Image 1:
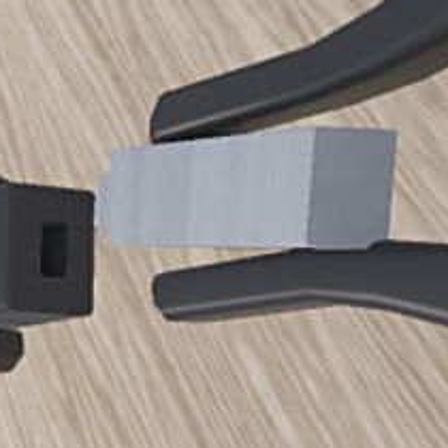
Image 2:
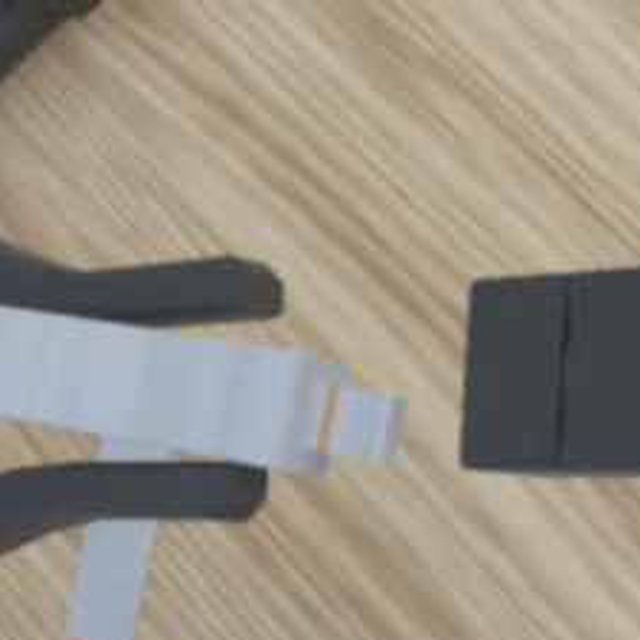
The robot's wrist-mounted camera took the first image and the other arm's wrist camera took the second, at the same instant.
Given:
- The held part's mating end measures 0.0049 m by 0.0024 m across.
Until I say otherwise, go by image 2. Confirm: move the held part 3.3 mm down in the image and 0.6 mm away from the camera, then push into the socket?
No. That move goes the wrong way. Tilt the held part's tail end 9 deg down in the image and 7 deg away from the camera, pivoting on its tip. Turn it 3 deg clockwise, as seen from its tail end. Shift the held part 3.3 mm up in the image and 0.6 mm away from the camera. Then push it straight in.
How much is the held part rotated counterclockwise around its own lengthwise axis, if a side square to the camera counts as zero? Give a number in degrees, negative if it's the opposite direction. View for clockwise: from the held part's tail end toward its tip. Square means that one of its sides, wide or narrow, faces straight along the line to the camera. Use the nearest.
+1
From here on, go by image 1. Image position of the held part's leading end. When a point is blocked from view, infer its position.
(106, 200)
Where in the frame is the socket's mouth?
(54, 249)
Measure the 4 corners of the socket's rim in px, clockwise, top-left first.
(41, 219), (67, 222), (66, 278), (40, 276)
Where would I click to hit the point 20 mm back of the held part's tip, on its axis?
(223, 194)
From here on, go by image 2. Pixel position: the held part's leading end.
(394, 430)
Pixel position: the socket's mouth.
(503, 380)
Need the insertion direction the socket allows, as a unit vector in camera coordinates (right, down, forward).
[0.68, 0.09, -0.73]
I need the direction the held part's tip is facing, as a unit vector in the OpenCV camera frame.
[0.76, 0.24, -0.61]
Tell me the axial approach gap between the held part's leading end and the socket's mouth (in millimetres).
8.8 mm
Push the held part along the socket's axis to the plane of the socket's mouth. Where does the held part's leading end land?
(498, 428)
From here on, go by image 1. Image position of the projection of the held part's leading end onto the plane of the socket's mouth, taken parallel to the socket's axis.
(52, 215)
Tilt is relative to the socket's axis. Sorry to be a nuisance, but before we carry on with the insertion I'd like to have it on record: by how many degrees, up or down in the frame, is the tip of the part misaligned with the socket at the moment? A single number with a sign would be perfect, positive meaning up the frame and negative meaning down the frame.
+6°
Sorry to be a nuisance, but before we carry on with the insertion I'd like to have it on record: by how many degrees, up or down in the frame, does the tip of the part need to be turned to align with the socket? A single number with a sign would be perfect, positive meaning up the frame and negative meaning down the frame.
-6°
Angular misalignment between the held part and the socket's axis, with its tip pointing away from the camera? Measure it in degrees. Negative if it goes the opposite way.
+10
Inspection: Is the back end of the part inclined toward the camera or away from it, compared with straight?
The back end is inclined 10° toward the camera.
